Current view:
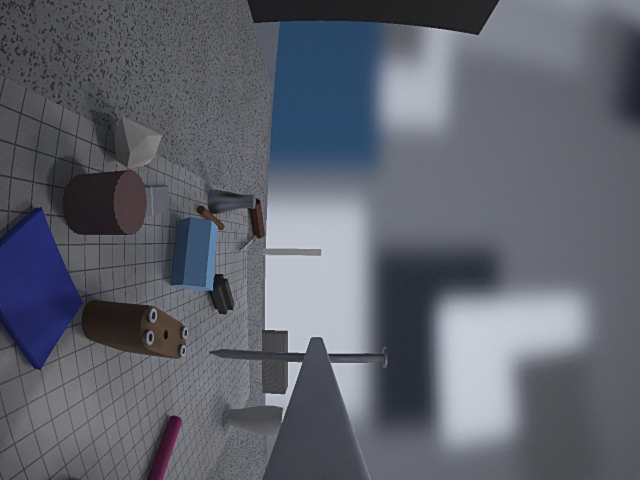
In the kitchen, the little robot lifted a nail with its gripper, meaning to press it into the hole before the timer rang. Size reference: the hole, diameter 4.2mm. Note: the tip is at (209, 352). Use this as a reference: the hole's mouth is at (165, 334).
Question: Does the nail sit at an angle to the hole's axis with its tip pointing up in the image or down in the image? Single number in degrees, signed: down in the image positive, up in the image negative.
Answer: 0.0
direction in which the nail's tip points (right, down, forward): [-1.00, -0.01, 0.02]
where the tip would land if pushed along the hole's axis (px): (170, 348)
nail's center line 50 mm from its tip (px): (331, 358)

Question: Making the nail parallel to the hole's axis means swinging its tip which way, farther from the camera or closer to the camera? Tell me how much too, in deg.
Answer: 0.0°
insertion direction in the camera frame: [-1.00, -0.01, 0.02]

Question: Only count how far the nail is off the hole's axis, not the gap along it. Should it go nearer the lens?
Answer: Yes

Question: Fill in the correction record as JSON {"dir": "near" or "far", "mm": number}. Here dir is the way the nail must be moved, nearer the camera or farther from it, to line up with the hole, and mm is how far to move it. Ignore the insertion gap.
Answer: {"dir": "near", "mm": 5}

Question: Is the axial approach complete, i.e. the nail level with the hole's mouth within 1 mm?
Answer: no
